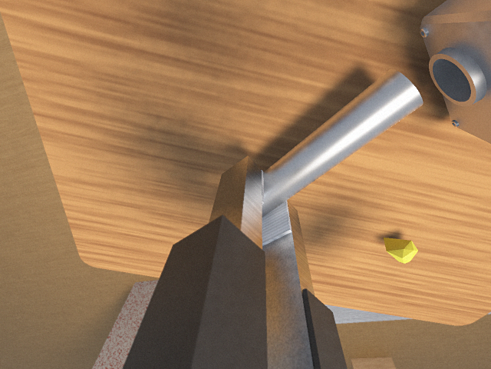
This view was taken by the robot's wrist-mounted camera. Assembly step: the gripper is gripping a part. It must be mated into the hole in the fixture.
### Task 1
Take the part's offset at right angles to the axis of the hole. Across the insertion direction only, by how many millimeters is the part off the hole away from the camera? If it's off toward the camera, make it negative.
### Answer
-3.5 mm
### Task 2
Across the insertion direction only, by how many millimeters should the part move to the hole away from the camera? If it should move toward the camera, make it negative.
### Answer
+3.5 mm
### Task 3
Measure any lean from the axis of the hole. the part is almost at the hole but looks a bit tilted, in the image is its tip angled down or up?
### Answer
its tip is angled up.
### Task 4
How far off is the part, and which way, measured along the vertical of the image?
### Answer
7.9 mm toward the top
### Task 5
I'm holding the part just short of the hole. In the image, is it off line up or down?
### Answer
up
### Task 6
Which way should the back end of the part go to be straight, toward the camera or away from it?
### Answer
Toward the camera, by 3°.
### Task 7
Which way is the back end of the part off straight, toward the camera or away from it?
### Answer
Away from the camera, by 3°.
